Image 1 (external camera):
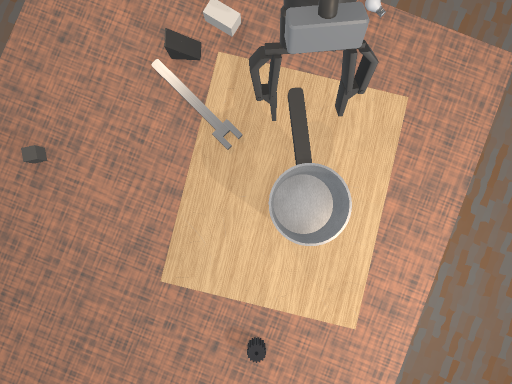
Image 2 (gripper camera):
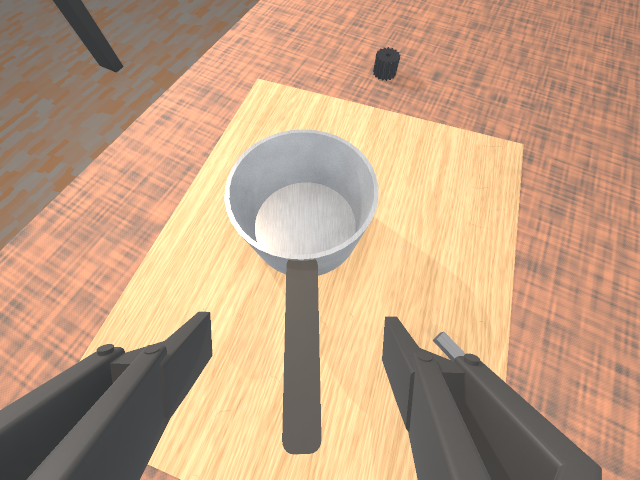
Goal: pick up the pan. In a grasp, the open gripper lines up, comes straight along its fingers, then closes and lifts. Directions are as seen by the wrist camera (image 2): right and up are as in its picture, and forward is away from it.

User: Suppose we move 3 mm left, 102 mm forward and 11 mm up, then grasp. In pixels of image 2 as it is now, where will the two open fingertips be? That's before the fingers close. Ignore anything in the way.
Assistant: (255, 278) and (352, 281)

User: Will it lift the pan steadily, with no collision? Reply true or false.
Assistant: true
